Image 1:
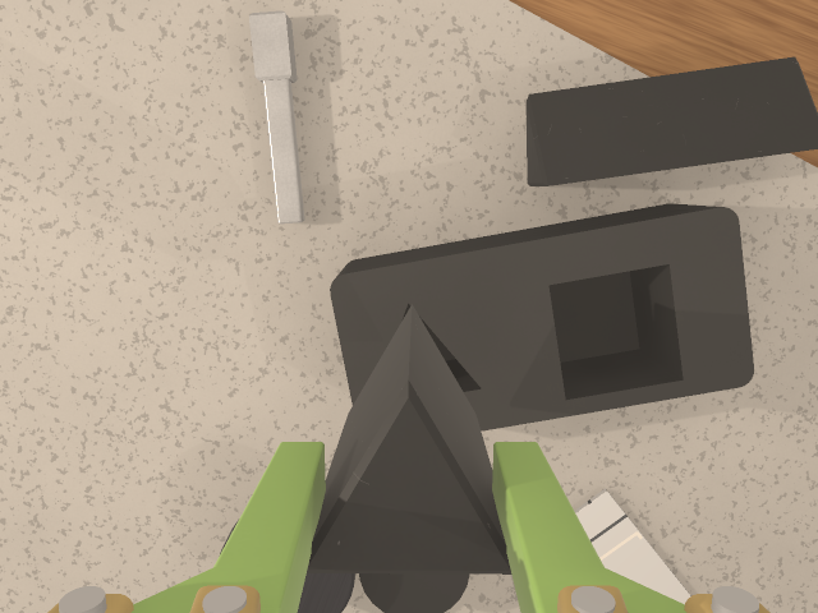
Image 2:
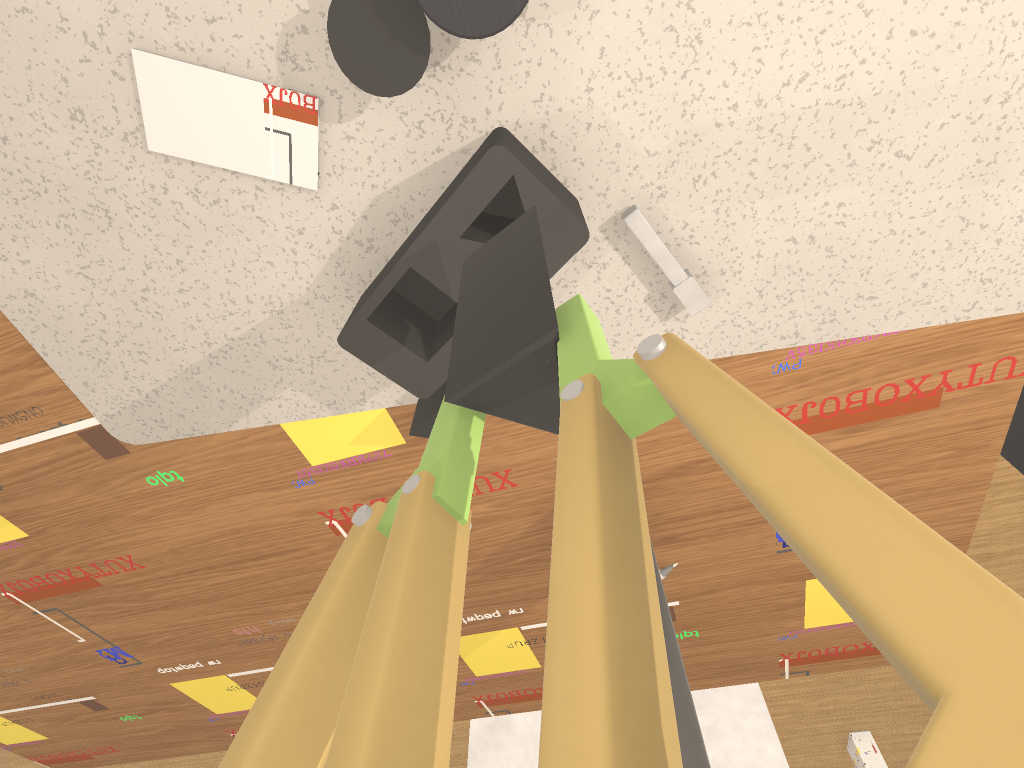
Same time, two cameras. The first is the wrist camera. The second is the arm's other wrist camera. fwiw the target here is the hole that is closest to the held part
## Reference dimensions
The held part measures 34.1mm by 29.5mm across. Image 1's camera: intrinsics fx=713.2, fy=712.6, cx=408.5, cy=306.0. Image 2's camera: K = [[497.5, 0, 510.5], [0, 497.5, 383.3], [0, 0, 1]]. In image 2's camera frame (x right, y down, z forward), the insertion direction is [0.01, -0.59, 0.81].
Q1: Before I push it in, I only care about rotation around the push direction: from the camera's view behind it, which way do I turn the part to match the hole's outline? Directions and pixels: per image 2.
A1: Counterclockwise

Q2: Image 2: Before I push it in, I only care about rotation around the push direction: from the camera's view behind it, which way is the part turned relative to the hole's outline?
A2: Clockwise

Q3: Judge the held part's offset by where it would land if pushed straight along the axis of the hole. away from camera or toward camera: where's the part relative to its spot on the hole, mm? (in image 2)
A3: away from camera, 2 mm

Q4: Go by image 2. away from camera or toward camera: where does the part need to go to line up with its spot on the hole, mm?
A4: toward camera, 2 mm

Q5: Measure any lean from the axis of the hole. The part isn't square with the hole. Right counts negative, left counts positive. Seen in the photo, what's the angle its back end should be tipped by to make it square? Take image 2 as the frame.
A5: 2°

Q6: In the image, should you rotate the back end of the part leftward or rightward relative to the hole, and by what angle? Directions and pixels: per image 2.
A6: Leftward, 2°

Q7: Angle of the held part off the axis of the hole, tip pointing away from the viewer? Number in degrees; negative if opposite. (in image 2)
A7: -1

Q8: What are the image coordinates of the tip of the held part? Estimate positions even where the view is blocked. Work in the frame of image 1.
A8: x=412, y=376

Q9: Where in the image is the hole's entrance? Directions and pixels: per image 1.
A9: x=420, y=367

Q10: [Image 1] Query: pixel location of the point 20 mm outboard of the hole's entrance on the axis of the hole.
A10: x=420, y=385

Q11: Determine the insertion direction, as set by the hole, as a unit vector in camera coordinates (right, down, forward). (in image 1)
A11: [0.00, -0.17, 0.99]

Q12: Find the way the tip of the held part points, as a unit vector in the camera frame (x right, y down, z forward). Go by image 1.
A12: [0.01, -0.13, 0.99]

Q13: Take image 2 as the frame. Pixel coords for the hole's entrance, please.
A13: x=503, y=223

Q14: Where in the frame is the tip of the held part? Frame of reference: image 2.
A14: x=514, y=251

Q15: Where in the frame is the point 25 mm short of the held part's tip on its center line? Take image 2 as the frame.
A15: x=516, y=280

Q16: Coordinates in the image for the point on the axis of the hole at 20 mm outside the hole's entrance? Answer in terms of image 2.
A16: x=502, y=240

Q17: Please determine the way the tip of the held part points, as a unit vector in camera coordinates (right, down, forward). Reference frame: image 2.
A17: [-0.02, -0.60, 0.80]

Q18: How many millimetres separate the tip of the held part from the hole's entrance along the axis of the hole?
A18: 27 mm

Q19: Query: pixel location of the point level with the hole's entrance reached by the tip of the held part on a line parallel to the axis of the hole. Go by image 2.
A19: x=514, y=228

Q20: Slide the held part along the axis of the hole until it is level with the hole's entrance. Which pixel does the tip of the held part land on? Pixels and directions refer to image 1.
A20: x=411, y=353
